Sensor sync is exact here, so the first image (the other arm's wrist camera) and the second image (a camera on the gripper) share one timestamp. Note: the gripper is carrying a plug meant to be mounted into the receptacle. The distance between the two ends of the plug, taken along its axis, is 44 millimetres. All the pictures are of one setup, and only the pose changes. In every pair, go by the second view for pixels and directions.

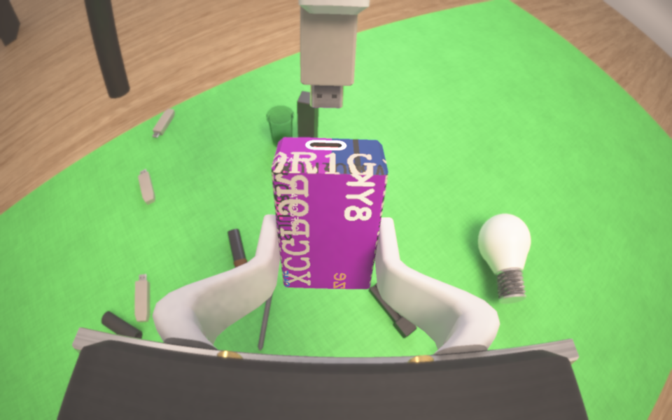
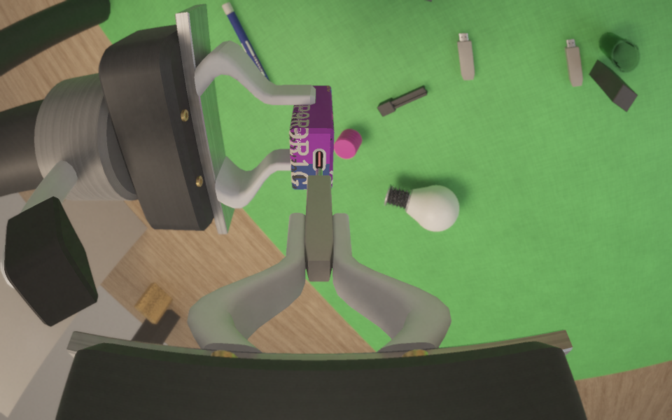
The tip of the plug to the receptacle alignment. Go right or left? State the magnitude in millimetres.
0 mm
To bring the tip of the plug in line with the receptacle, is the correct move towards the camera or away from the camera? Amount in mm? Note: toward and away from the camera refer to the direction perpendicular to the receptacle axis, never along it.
0 mm
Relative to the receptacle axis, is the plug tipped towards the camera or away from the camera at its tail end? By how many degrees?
0°
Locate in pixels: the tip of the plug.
[319, 177]

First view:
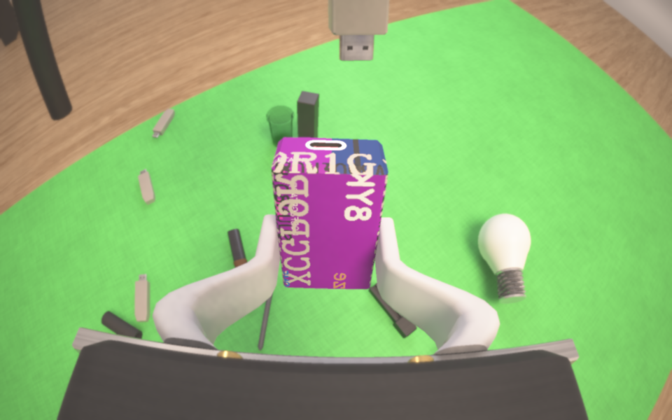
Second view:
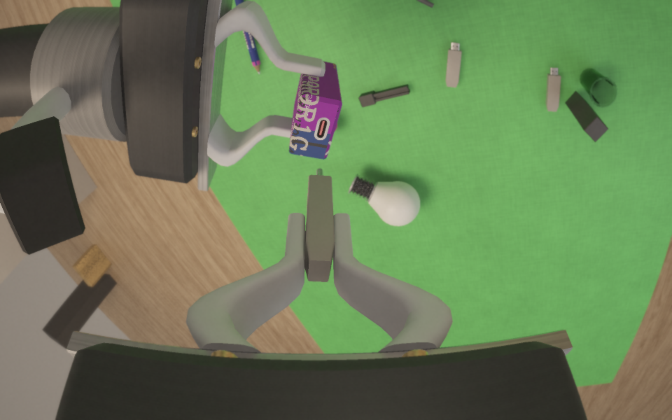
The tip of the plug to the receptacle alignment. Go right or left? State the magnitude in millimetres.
right, 2 mm
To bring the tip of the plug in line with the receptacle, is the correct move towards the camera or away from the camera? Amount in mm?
towards, 7 mm
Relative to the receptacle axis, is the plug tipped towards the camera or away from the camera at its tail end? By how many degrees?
towards, 2°
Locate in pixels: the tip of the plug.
[319, 177]

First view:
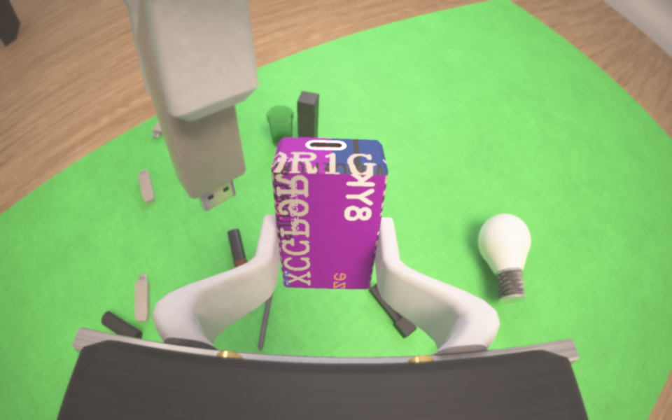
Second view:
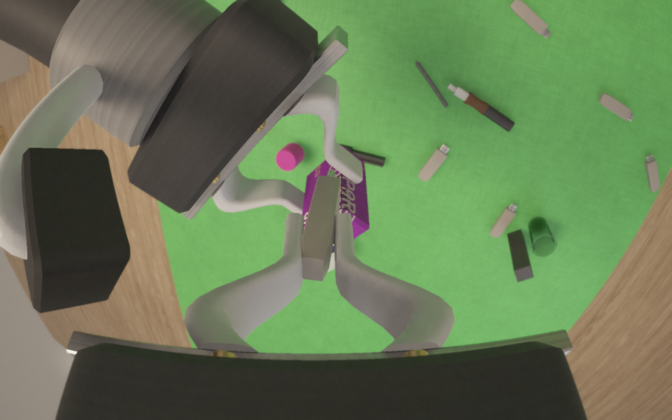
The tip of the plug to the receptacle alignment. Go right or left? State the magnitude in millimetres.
right, 4 mm
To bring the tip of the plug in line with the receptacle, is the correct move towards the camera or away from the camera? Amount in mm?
away, 34 mm
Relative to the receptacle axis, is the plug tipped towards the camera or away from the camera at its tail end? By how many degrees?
towards, 5°
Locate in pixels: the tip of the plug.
[331, 179]

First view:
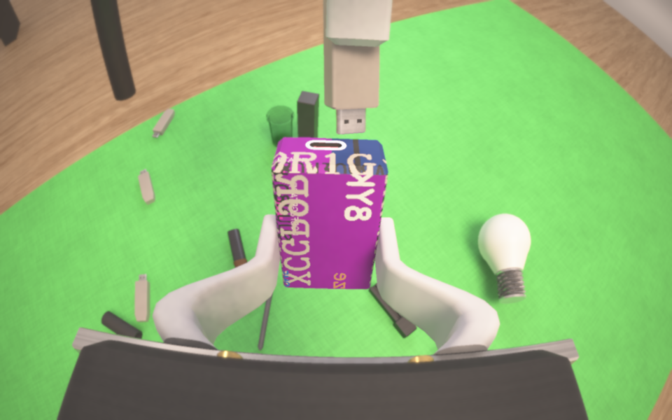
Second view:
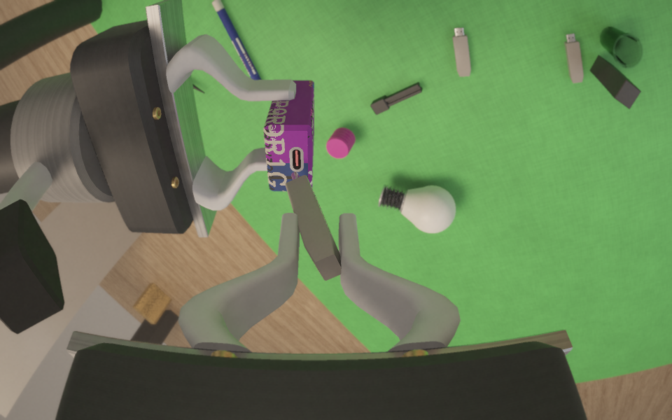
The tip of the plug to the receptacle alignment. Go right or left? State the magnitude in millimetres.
left, 1 mm
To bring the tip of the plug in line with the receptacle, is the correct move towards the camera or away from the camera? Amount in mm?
towards, 6 mm
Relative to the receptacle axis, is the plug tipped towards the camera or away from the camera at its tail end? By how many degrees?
towards, 4°
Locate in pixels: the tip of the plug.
[297, 180]

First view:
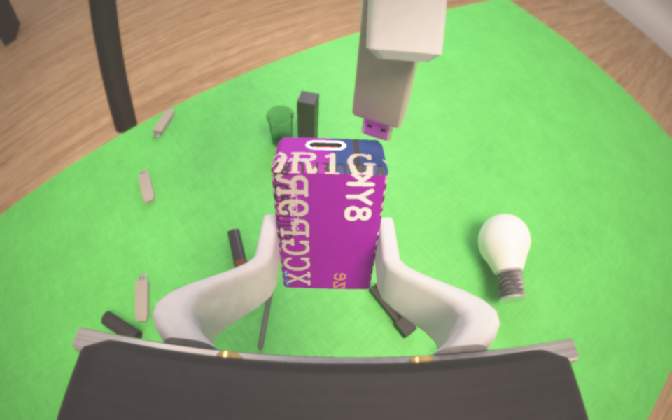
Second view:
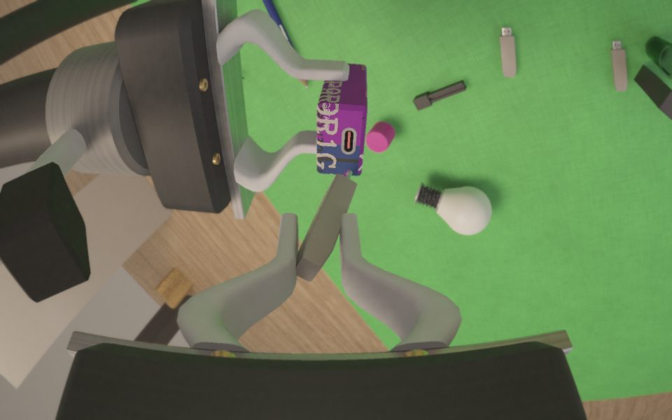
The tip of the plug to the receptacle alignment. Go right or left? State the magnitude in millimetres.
0 mm
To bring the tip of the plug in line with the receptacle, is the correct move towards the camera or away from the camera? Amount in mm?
towards, 13 mm
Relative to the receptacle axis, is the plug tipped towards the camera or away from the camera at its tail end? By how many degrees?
away, 1°
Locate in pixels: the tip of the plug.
[345, 177]
